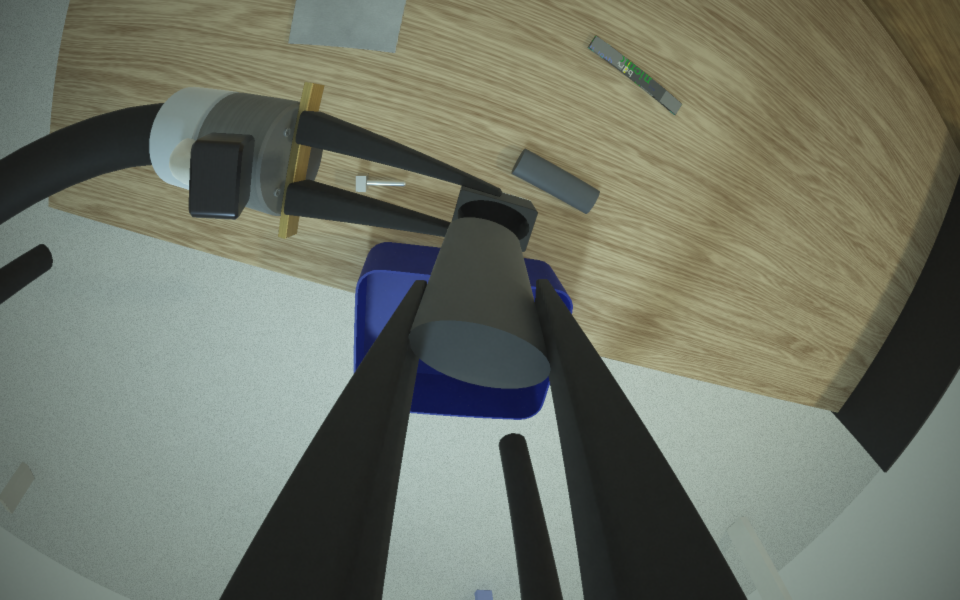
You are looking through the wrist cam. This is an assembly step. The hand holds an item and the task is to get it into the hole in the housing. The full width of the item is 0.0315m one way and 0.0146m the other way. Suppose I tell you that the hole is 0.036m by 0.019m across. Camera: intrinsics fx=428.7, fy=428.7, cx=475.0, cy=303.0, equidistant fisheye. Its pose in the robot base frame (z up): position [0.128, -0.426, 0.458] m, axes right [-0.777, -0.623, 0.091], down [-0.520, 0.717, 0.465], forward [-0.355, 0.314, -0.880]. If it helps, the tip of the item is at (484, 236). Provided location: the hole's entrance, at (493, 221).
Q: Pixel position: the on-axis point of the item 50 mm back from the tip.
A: (483, 276)
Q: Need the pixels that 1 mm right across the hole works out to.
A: 2.1
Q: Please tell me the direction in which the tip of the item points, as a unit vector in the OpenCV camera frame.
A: [0.03, -0.40, 0.92]
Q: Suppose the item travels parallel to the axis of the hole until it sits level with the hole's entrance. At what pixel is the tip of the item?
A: (483, 222)
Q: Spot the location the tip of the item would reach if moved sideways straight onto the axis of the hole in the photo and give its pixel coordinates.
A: (495, 234)
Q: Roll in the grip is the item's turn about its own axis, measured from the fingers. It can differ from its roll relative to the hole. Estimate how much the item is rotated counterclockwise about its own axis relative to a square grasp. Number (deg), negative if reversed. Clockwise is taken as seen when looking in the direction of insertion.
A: -17
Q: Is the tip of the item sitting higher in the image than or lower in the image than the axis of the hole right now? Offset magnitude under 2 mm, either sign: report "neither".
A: neither
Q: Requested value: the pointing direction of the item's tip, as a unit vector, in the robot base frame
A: [-0.14, -0.02, -0.99]
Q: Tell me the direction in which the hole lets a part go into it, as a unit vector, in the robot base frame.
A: [-0.12, -0.01, -0.99]
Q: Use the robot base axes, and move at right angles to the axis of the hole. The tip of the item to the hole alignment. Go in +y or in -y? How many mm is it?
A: -y, 3 mm
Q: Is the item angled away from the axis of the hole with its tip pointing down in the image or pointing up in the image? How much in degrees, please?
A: 0°
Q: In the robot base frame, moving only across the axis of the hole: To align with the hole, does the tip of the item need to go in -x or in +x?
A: -x
